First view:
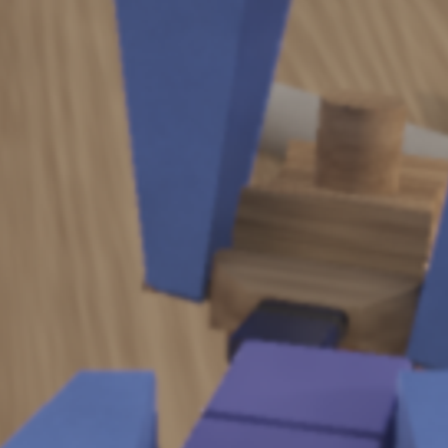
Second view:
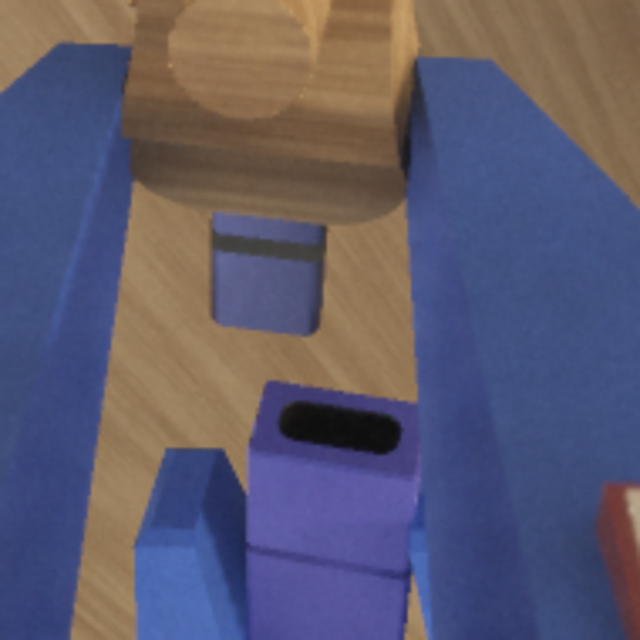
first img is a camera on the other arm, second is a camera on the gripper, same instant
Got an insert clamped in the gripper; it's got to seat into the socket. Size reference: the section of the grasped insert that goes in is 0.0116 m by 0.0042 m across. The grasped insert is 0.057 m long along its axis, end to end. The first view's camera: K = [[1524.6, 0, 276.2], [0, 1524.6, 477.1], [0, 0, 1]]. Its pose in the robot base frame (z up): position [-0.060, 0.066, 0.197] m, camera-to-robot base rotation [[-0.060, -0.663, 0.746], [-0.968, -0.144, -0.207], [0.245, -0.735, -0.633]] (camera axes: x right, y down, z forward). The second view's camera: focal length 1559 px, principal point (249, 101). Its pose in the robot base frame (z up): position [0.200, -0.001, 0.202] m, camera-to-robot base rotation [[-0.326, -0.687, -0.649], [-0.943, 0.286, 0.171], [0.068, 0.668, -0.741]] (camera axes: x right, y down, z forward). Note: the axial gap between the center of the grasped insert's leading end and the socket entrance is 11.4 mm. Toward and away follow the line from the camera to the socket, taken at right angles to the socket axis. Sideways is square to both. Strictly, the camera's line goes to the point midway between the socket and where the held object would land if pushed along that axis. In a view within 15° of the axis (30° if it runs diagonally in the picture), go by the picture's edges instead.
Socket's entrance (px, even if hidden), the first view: (326, 392)
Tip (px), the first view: (273, 359)
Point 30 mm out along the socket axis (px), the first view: (380, 276)
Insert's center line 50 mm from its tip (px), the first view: (358, 241)
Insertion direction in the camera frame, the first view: [-0.25, 0.52, -0.82]
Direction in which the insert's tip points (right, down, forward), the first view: [-0.24, 0.40, -0.88]
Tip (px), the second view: (265, 319)
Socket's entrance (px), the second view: (339, 426)
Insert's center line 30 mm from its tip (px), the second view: (275, 66)
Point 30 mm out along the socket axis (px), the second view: (351, 215)
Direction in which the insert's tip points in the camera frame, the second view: [-0.03, 0.86, 0.50]
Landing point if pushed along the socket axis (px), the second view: (264, 393)
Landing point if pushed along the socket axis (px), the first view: (247, 407)

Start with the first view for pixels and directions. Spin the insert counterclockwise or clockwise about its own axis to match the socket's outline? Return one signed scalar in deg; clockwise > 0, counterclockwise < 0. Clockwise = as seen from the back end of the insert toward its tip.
2

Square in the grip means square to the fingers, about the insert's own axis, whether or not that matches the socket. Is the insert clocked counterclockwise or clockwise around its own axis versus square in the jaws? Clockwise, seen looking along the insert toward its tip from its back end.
Clockwise

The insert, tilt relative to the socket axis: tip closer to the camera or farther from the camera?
Closer

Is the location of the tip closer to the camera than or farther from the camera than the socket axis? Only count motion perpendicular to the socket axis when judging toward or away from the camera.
Farther

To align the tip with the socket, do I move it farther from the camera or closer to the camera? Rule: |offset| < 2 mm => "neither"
Closer
